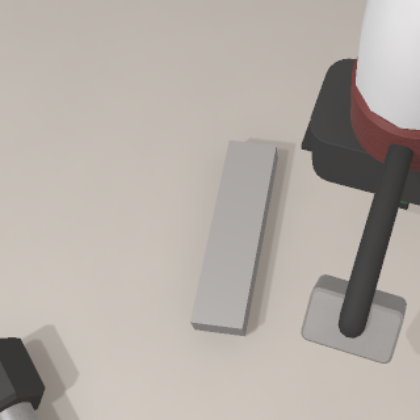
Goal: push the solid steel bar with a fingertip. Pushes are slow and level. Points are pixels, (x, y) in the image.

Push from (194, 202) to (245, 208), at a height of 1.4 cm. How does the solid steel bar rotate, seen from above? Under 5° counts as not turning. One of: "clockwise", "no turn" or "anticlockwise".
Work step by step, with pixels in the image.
In the image, it goes mostly right.
The center of mass is at (237, 234).
The push's line passes above the center of mass.
Pushing right, above the center of mass, turns it clockwise.
Answer: clockwise
